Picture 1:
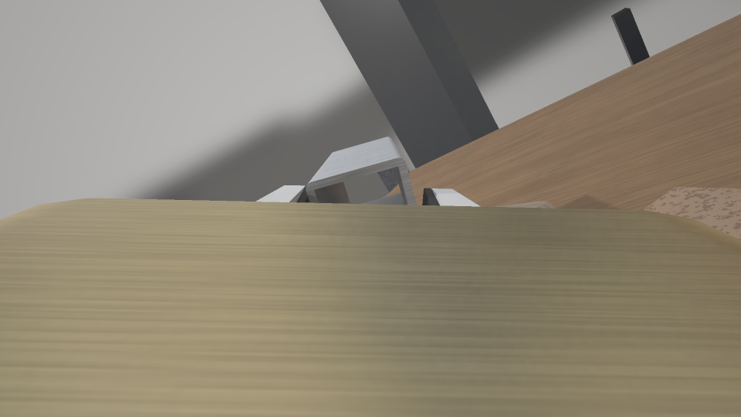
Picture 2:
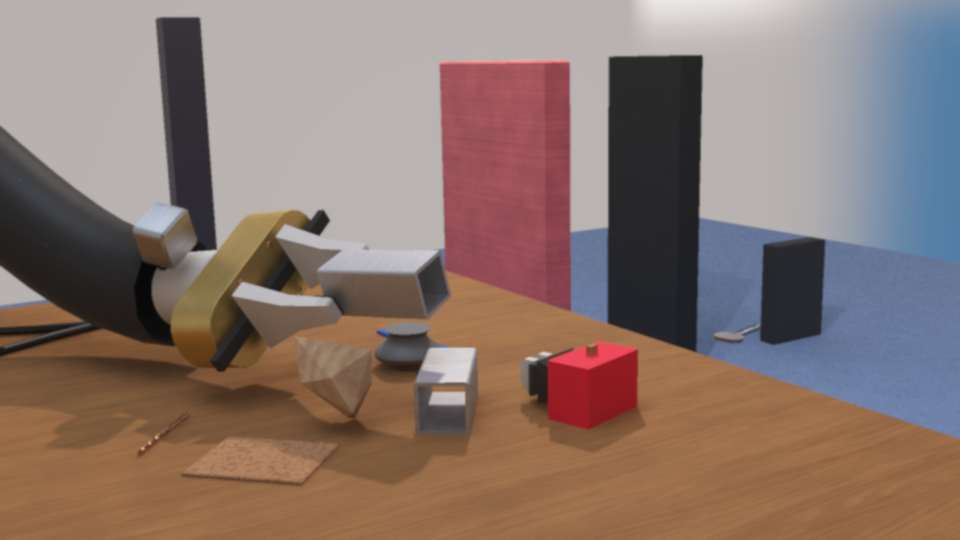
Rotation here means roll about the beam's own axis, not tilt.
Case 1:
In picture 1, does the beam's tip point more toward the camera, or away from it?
away
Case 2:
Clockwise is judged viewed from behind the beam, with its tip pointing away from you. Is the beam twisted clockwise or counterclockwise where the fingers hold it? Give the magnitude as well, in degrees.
17° counterclockwise
